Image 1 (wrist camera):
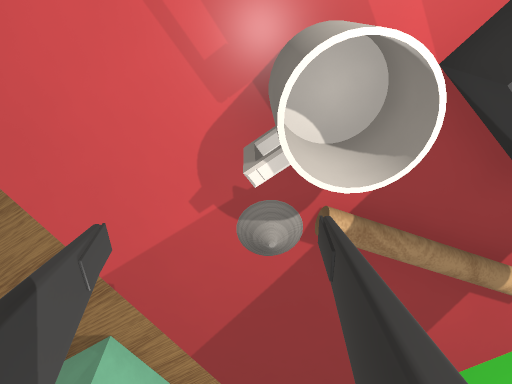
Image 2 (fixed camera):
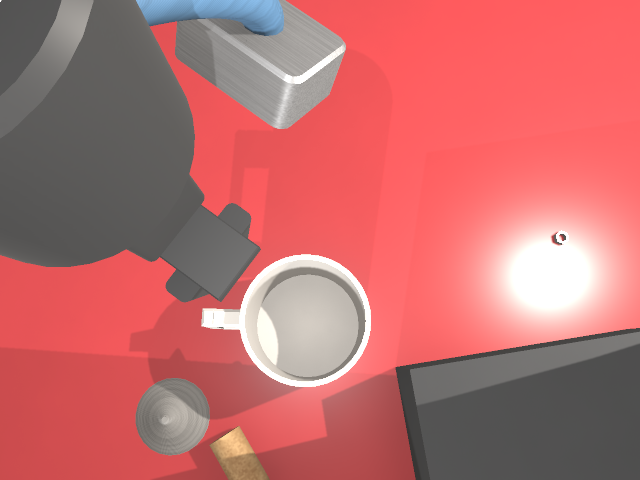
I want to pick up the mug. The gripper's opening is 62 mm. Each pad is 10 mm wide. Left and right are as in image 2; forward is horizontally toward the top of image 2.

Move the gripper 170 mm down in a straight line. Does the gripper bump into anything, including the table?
Yes
